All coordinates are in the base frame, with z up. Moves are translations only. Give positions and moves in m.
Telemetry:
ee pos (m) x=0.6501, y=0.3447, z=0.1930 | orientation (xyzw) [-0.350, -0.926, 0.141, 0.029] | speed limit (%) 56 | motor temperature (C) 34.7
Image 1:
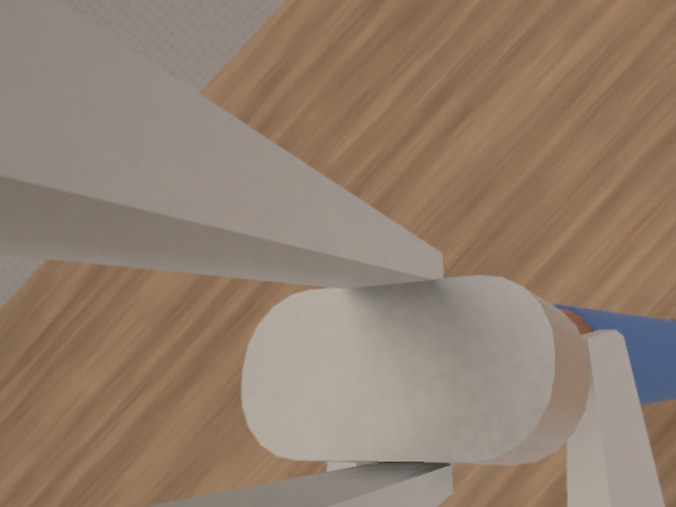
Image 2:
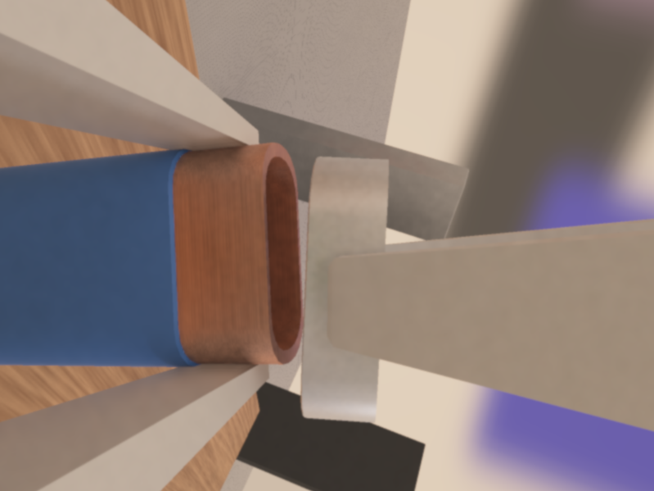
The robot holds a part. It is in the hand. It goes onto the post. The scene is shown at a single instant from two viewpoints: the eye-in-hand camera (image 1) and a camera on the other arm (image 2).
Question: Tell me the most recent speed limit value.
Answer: 56%
